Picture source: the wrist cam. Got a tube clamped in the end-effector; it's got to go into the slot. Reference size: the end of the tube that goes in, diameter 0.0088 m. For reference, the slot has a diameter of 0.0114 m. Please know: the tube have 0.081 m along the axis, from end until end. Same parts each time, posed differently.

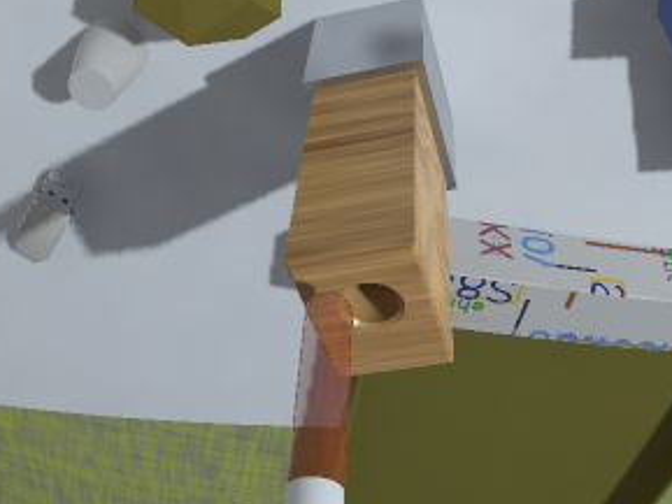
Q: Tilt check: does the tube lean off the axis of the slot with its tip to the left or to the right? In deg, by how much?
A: left, 1°
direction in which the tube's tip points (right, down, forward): [-0.01, -0.54, 0.84]
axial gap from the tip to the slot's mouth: 5 mm

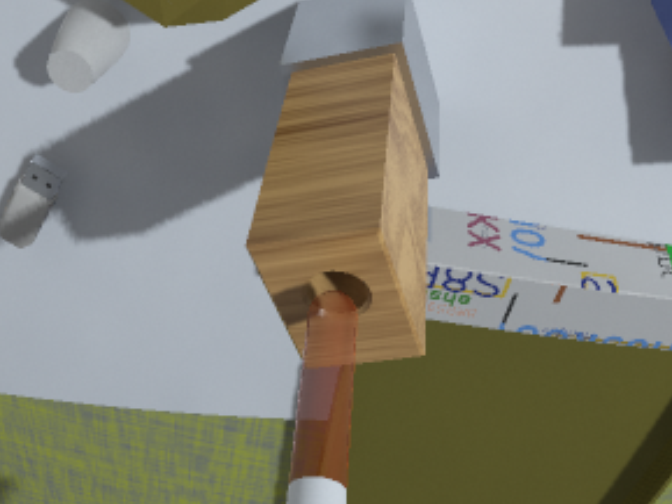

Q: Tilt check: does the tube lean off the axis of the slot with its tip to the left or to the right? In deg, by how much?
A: left, 1°
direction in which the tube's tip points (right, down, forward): [0.00, -0.54, 0.84]
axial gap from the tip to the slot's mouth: 2 mm

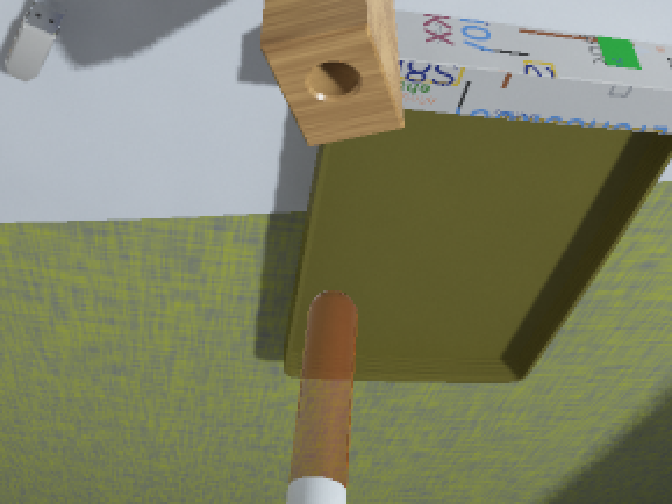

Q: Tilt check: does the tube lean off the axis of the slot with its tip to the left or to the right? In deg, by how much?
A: right, 5°
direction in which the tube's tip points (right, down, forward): [0.00, -0.54, 0.84]
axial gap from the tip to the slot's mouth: 59 mm
